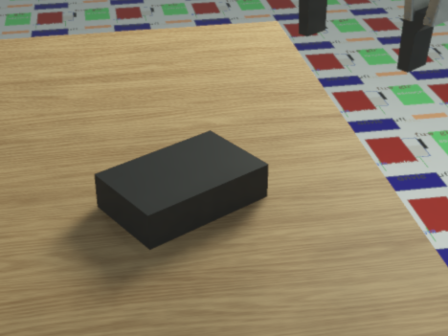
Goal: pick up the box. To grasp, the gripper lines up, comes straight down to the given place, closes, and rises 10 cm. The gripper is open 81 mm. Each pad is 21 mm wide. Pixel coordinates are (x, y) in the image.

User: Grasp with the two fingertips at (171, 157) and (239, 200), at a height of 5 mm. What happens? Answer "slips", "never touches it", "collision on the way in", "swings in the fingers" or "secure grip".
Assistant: collision on the way in
